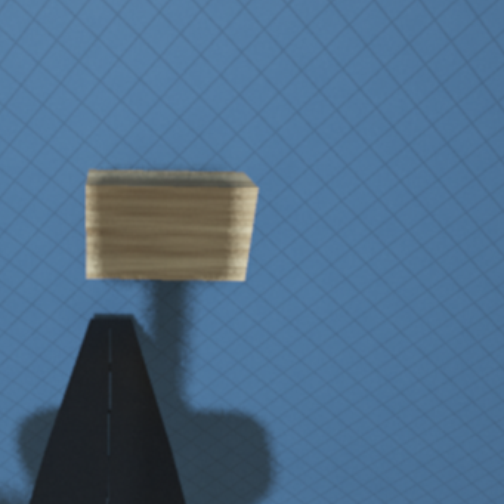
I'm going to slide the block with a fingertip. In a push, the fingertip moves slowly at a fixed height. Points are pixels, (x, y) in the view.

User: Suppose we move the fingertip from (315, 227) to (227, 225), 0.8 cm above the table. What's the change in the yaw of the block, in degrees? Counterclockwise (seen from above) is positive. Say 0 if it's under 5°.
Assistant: 0
